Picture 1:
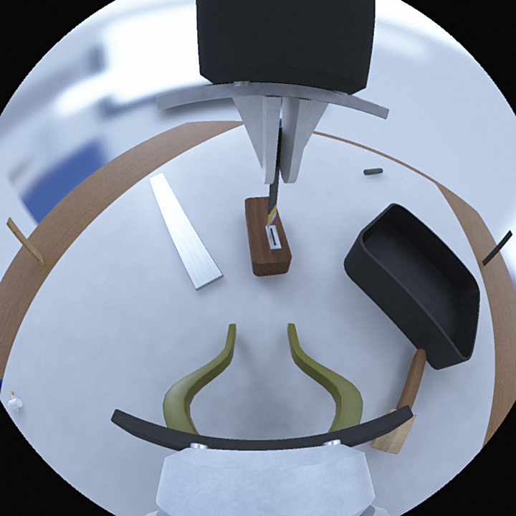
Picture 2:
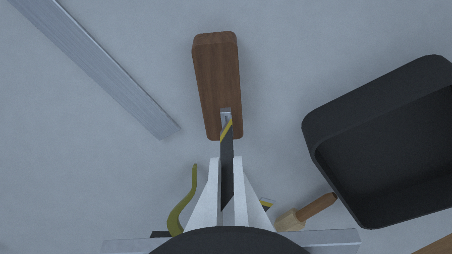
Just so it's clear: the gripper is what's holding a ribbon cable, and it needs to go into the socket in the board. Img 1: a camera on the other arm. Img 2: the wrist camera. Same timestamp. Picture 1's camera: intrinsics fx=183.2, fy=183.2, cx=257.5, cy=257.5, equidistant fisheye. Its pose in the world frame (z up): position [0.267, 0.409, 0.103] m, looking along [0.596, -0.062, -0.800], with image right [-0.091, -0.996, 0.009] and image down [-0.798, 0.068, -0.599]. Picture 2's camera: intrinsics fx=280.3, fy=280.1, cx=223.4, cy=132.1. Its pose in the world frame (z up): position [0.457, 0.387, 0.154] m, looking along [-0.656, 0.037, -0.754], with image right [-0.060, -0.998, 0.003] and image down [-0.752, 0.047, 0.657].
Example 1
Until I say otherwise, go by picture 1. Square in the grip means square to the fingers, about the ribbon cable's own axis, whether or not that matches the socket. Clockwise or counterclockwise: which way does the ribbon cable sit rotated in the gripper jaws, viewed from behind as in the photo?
Clockwise

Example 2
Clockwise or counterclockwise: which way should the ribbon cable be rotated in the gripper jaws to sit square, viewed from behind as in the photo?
Counterclockwise

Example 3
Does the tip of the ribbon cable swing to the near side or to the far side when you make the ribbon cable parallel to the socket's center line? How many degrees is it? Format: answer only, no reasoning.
Far side, 3°

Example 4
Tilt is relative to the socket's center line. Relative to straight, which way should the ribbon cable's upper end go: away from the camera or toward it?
Its upper end should go toward the camera.

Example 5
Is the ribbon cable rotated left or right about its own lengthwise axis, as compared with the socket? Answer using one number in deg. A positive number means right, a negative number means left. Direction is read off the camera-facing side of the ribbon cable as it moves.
-31

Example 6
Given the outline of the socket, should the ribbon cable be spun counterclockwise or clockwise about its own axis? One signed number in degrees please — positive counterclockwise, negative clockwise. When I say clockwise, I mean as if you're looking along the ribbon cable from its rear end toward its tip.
+31

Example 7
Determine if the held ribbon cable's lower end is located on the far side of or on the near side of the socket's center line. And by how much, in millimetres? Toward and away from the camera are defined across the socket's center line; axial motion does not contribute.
Far side, 6 mm

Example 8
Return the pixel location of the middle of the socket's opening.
[273, 236]

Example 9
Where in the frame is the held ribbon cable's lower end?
[271, 221]

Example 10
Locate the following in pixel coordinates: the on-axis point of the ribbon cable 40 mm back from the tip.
[276, 161]

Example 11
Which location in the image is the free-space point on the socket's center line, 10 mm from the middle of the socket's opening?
[274, 224]

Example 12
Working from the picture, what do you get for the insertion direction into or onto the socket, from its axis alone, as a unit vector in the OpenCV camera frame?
[-0.01, 0.60, 0.80]

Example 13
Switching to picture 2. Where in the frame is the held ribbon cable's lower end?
[225, 123]

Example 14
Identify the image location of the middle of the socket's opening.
[227, 125]

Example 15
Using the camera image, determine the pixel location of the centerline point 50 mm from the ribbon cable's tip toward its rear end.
[227, 189]

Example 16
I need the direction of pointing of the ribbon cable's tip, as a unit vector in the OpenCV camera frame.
[-0.01, -0.61, 0.79]

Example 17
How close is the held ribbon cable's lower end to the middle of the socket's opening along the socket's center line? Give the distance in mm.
6 mm

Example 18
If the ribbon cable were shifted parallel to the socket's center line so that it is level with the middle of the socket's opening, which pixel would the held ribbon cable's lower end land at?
[225, 117]

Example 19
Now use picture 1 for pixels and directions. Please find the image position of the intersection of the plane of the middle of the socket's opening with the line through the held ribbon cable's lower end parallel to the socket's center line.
[271, 228]

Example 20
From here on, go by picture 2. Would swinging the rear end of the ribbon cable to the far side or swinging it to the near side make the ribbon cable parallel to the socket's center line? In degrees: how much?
Far side, 3°
